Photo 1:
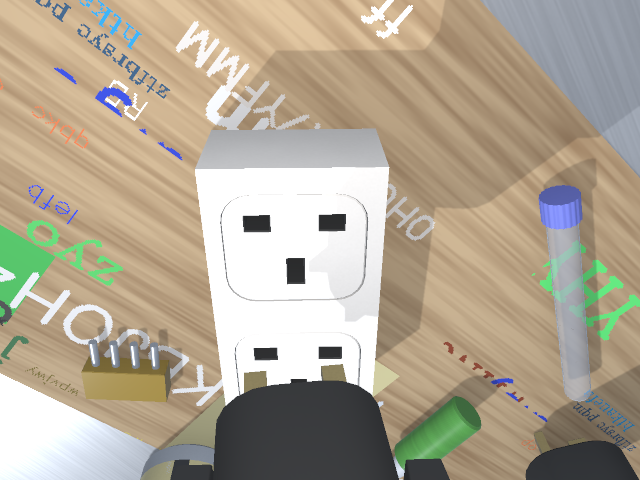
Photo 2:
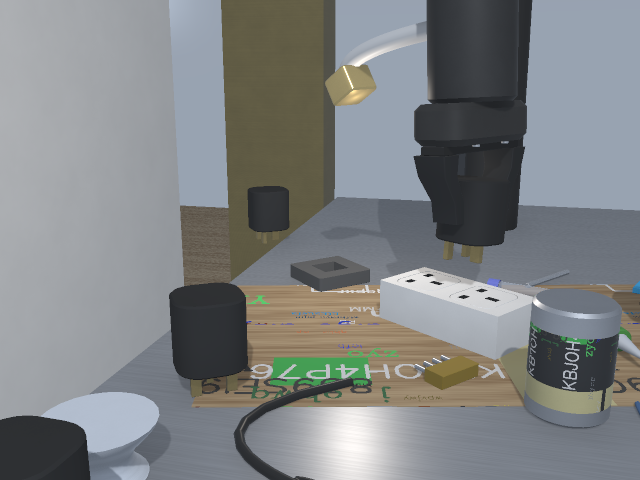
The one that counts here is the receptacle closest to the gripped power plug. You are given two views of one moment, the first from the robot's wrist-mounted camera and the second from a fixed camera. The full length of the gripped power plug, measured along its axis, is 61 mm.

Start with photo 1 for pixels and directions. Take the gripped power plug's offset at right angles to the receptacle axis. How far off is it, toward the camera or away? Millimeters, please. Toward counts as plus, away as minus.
+15.6 mm
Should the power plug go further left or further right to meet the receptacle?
right
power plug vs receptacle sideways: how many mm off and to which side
1.2 mm, left
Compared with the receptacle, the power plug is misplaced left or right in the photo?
Left
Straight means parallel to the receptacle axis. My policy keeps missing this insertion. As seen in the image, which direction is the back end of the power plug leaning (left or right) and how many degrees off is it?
Right, 5 degrees
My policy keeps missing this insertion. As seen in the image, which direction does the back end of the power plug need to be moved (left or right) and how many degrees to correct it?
Left, 5 degrees
